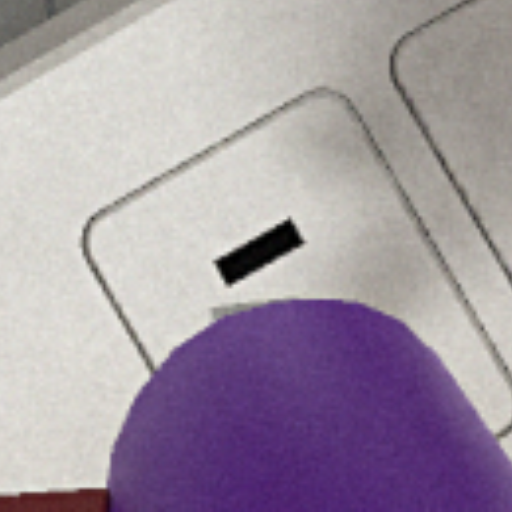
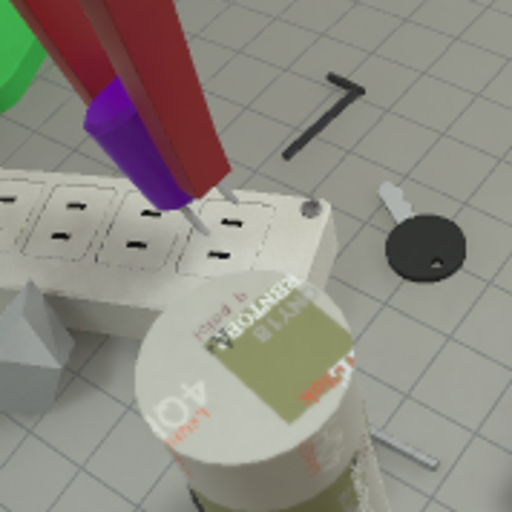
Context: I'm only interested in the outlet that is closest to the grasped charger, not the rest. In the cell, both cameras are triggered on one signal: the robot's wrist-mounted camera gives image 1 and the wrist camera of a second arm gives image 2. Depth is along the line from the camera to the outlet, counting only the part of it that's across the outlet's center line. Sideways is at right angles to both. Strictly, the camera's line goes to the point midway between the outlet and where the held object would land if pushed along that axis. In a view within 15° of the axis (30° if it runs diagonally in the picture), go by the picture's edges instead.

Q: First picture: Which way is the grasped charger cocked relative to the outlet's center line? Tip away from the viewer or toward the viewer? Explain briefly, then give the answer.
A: Tip at (256, 408)
10 mm back along its center line: (274, 466)
If it were straight, that would be at (227, 499)
The difference has a component of 40.5 px toward the viewer
At about 15.48 px/mm, that's 40.5 / 15.48 = 2.6 mm
Its back end leans asin(2.6 / 10) = 15° that way, so its tip points away from the viewer
Answer: away
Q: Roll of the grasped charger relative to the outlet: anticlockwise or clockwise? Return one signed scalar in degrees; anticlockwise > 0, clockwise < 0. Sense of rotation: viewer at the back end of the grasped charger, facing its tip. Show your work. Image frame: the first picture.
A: Across its tip, its midline runs from (211, 414) to (301, 402)
Matched to the outlet, that would run from (217, 437) to (295, 379)
So it's rolled about 29° clockwise
Answer: -29
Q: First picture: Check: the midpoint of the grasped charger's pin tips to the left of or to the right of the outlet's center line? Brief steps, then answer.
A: Tip at (256, 408), outlet at (300, 323)
Gap along the axis ≈ 11.8 mm
Pushed straight in, it lands at (284, 320)
Its miss has a component of 16.0 px to the left
Scale that way ≈ 12.83 px/mm
Offset = 16.0 / 12.83 = 1.2 mm
Answer: left
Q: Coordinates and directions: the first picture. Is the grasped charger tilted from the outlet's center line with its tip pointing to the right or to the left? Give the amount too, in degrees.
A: 13° left
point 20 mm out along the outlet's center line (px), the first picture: (252, 485)
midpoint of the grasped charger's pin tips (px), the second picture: (219, 217)
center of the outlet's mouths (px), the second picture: (225, 238)
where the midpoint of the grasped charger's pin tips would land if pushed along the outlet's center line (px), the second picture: (227, 241)
